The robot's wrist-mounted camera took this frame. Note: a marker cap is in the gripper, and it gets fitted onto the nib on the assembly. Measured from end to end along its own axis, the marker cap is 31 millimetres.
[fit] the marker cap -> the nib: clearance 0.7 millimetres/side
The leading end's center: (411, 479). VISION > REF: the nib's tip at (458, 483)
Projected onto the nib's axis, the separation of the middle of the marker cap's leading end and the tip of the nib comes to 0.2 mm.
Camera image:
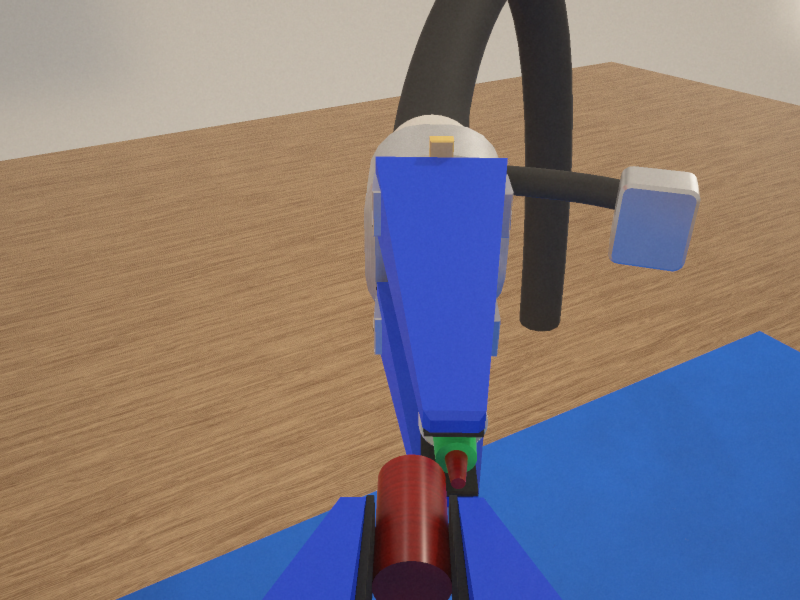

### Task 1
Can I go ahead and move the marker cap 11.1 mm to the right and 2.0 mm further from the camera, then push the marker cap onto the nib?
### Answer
Yes. It's already straight, so go ahead.
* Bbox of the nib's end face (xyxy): [451, 478, 465, 488]
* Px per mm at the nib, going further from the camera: 3.1
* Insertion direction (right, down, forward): [0.01, -0.49, 0.87]
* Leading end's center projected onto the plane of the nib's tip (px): (411, 478)
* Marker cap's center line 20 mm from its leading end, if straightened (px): (411, 546)
